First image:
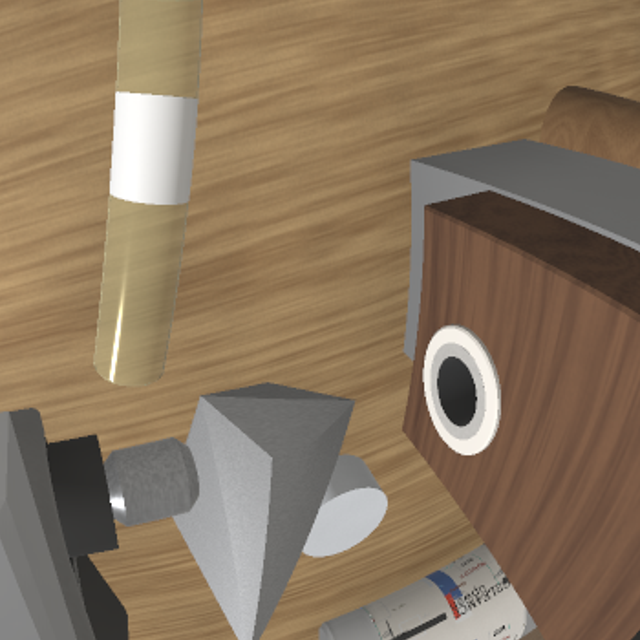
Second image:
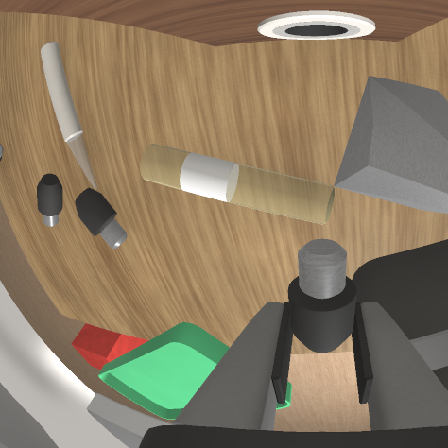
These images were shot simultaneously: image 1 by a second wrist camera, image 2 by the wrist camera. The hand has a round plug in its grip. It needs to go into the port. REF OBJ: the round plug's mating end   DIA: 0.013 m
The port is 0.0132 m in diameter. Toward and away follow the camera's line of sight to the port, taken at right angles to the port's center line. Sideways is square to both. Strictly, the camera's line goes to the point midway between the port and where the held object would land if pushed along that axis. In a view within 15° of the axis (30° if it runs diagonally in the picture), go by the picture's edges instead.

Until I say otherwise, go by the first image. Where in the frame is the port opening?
(456,391)

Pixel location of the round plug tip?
(191,471)

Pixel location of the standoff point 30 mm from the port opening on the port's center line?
(316,437)

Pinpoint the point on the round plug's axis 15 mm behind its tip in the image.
(101,492)

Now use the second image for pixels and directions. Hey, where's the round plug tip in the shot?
(322,246)

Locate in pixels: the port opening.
(316,30)

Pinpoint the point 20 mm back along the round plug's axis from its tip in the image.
(322,304)

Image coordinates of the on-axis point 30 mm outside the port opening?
(317,165)

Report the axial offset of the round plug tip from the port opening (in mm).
51.8 mm

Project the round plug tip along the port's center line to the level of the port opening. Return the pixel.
(320,30)

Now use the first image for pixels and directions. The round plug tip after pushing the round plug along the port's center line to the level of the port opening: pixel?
(456,396)

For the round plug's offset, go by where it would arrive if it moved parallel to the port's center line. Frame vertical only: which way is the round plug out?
Toward the bottom

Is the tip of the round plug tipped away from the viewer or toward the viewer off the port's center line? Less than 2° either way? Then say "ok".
Away

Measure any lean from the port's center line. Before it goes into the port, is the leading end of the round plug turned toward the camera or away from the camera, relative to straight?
away

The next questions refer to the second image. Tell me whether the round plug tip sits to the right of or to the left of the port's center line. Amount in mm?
Right, 0.8 mm
